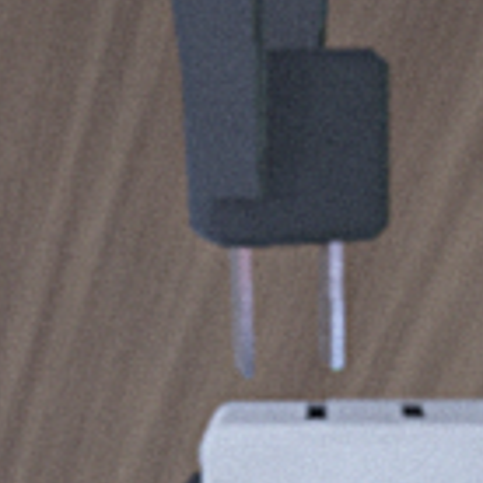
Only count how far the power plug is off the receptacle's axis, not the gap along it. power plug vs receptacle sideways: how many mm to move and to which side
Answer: 10 mm, right
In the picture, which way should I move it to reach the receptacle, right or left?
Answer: right
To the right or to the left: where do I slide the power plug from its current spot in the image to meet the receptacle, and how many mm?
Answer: To the right, 10 mm
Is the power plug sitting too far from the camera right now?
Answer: Yes
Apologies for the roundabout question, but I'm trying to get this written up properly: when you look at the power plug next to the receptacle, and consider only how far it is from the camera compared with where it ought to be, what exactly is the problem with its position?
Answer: It's too far from the camera
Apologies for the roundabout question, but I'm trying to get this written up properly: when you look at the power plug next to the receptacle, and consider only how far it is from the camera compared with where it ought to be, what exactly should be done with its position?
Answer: Move it closer to the camera
